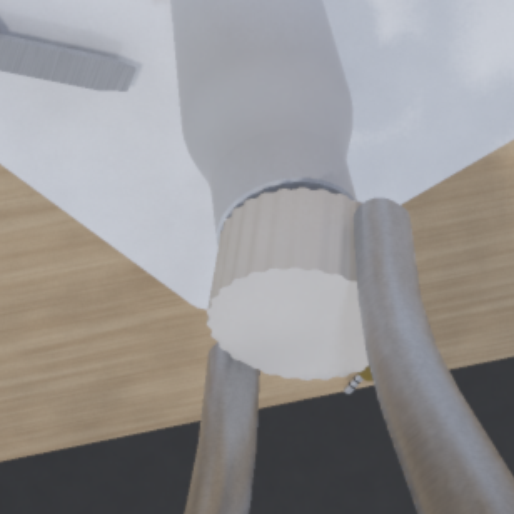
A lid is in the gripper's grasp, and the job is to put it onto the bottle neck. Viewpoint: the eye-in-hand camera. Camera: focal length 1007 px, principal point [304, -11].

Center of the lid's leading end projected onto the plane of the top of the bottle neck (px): [304, 229]
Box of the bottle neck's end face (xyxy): [219, 182, 358, 278]
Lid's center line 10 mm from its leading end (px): [303, 301]
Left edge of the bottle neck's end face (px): [220, 246]
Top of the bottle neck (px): [289, 232]
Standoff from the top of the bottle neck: 4 mm
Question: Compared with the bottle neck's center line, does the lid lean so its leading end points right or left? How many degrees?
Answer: 13.6° right
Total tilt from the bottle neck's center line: 13.6°
